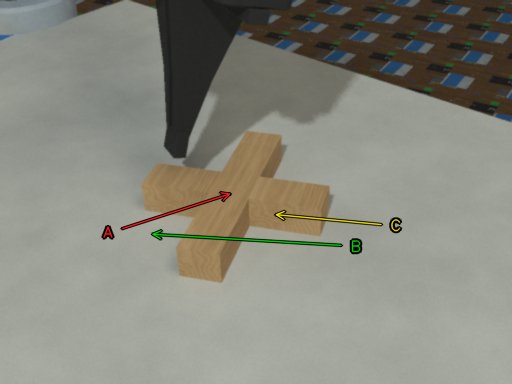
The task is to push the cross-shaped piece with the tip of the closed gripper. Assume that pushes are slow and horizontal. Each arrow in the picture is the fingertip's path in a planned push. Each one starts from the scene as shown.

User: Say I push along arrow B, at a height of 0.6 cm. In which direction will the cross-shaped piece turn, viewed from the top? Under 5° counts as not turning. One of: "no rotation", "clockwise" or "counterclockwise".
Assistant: clockwise

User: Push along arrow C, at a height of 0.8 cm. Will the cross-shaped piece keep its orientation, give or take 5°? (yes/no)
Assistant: no
